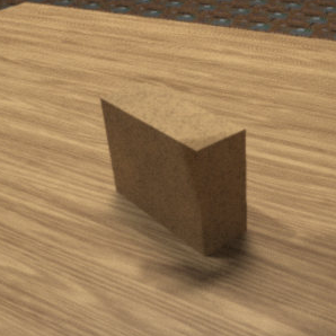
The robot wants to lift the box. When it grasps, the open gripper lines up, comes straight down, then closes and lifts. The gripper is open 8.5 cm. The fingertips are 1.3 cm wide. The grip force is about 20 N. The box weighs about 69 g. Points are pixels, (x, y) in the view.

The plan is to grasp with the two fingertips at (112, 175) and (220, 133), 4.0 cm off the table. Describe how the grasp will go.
It's held firmly, and lifts cleanly.
